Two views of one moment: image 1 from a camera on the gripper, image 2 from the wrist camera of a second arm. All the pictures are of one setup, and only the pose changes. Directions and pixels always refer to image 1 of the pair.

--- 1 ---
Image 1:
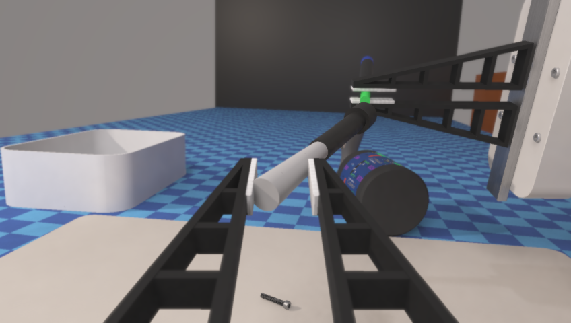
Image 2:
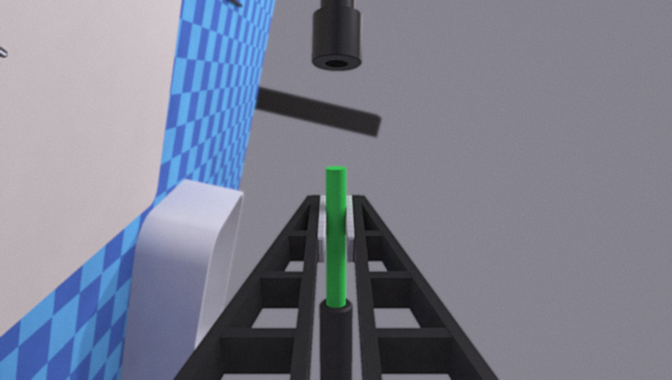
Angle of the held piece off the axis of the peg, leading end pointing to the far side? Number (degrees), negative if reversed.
1.6
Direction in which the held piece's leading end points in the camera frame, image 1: [0.47, -0.34, 0.81]

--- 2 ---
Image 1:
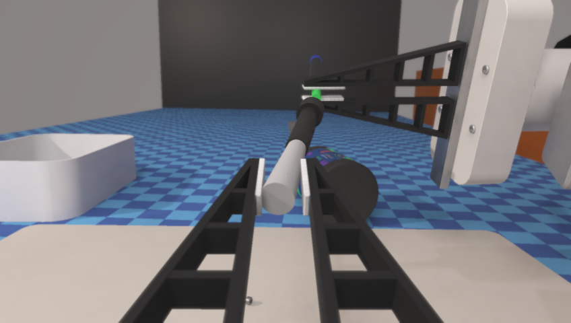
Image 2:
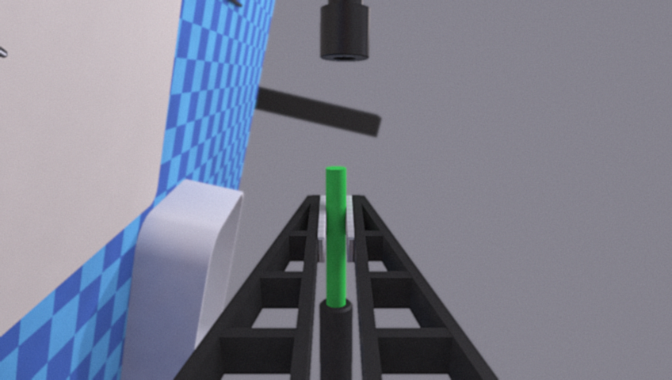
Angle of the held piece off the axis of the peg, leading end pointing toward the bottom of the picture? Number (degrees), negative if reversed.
0.8
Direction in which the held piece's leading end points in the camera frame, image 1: [0.17, -0.39, 0.91]

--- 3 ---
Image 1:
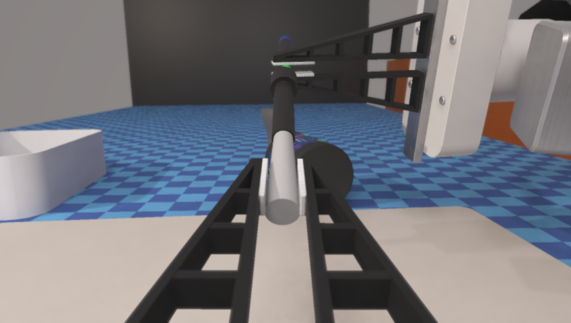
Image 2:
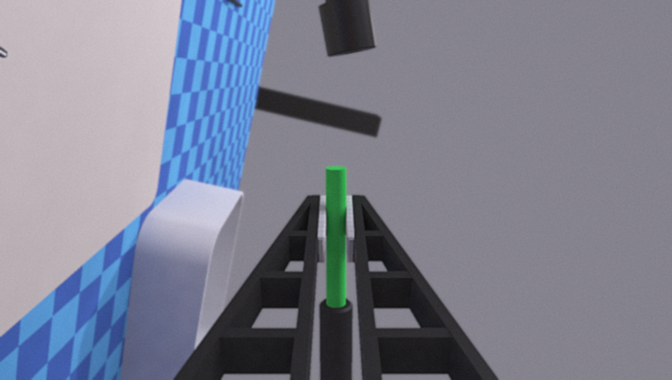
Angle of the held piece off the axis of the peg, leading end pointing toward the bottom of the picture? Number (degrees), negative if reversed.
-10.5
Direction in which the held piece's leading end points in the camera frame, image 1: [0.00, -0.58, 0.82]

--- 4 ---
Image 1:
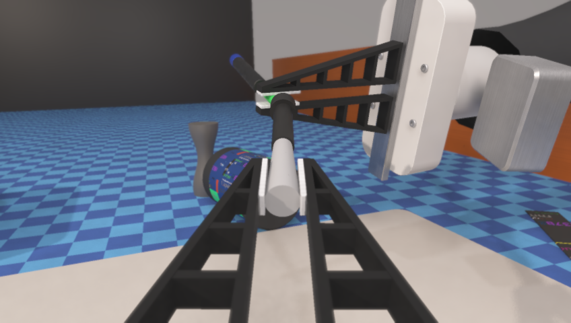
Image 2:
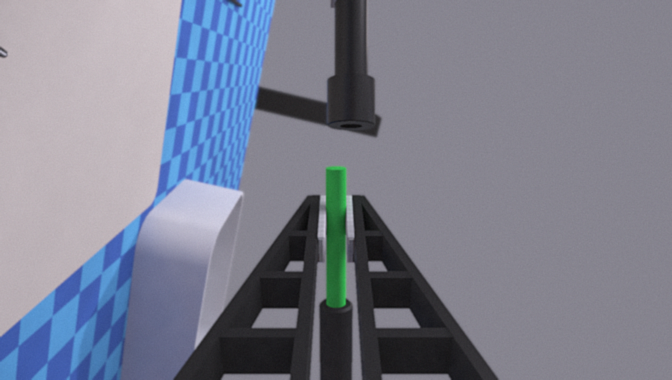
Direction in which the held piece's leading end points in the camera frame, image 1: [0.00, -0.42, 0.91]
